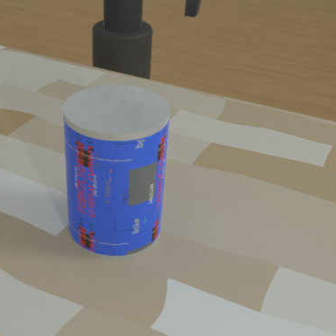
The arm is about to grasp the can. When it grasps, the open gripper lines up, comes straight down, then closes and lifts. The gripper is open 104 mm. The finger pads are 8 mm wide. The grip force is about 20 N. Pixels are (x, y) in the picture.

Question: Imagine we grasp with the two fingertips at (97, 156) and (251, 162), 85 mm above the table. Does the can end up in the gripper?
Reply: No
